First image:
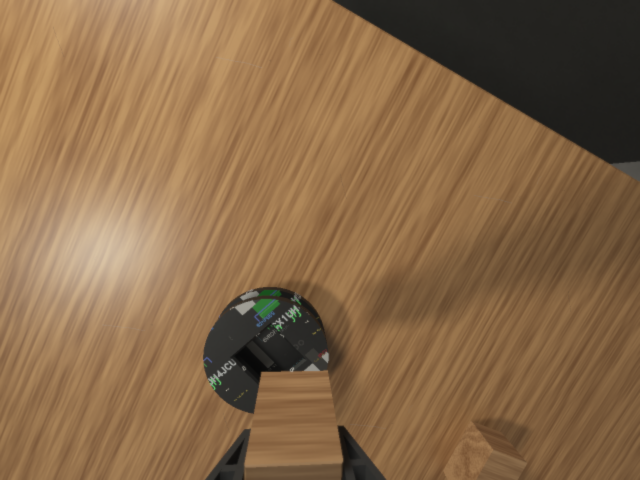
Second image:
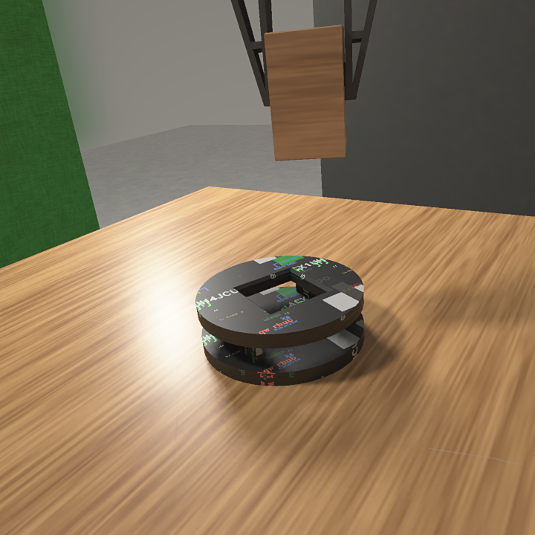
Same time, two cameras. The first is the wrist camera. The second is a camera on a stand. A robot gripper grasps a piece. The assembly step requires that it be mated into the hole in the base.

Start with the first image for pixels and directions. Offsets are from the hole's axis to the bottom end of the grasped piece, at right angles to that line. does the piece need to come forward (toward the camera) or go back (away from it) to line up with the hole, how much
back, 15 mm
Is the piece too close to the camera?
Yes.
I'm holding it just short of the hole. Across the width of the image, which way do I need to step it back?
To the left.
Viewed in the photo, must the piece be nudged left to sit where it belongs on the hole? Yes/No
Yes
